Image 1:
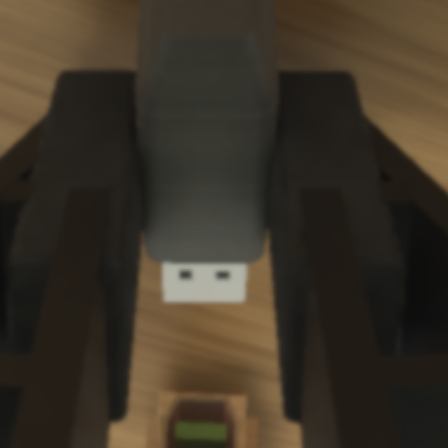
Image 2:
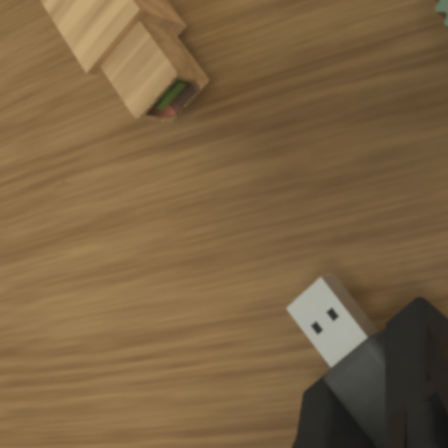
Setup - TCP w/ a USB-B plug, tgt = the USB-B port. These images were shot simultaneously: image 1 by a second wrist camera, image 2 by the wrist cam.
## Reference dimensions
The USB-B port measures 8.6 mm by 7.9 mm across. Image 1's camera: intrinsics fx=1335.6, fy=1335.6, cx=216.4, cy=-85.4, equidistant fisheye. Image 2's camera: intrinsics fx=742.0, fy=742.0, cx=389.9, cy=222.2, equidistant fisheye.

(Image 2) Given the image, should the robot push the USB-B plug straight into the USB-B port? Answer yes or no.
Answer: No. Turn the USB-B plug 2° clockwise, as seen from its tail end. Then slide it straight in.
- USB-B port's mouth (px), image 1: (201, 428)
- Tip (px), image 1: (204, 271)
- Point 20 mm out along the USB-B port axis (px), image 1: (201, 361)
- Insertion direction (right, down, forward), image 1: [-0.01, 0.70, 0.71]
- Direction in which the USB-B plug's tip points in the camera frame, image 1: [-0.01, 0.70, 0.71]
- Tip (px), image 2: (312, 288)
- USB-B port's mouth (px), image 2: (173, 99)
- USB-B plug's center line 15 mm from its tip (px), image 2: (371, 364)
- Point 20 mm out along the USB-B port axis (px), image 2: (237, 186)
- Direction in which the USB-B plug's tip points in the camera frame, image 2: [-0.61, -0.77, 0.18]
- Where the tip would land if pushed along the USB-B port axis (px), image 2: (173, 100)
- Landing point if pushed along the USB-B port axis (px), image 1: (202, 427)
